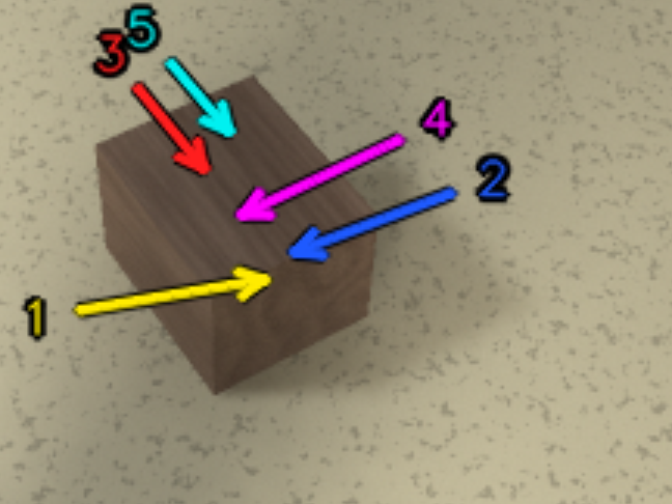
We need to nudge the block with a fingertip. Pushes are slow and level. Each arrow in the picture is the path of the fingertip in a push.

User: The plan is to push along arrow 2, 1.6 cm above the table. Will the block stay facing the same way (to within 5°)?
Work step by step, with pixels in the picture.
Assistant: The push goes from (450, 193) to (295, 252).
In the picture, it goes mostly left.
The center of mass is at (233, 232). Projected to the push's height, it's at (233, 244).
The push's line passes below the center of mass.
Pushing left, below the center of mass, turns it clockwise.
Answer: No.
